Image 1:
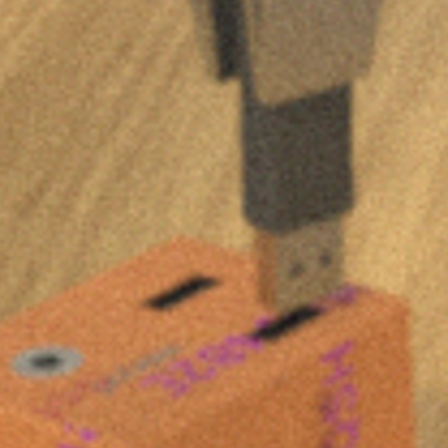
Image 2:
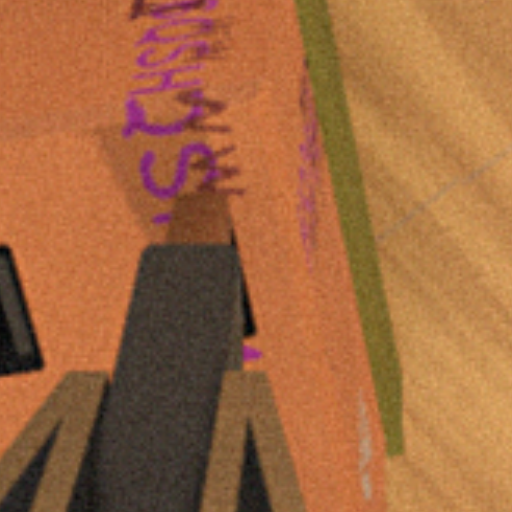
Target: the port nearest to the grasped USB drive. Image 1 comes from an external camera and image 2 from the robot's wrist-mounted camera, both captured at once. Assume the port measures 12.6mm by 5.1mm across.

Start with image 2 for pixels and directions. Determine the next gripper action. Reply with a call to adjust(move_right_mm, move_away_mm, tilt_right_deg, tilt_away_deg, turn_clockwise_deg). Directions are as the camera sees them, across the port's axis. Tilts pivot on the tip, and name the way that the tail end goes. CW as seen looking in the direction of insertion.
adjust(1.1, 3.0, 0, 2, -11)
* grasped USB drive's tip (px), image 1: [301, 298]
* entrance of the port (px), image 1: [287, 323]
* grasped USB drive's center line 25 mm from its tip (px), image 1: [296, 127]
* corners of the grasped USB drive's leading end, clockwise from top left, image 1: [255, 306], [324, 281], [346, 291], [277, 315]
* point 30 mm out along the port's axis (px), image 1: [276, 118]
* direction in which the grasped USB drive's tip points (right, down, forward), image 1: [-0.02, 0.95, 0.32]
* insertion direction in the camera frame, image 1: [0.00, 0.94, 0.34]
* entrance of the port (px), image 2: [214, 277]
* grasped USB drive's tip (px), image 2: [204, 258]
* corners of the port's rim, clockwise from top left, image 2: [169, 216], [228, 206], [259, 336], [201, 345]
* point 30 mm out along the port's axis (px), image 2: [185, 470]
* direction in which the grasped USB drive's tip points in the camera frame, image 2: [-0.02, -0.44, 0.90]
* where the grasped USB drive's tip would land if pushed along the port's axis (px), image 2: [206, 244]
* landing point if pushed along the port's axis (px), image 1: [302, 315]
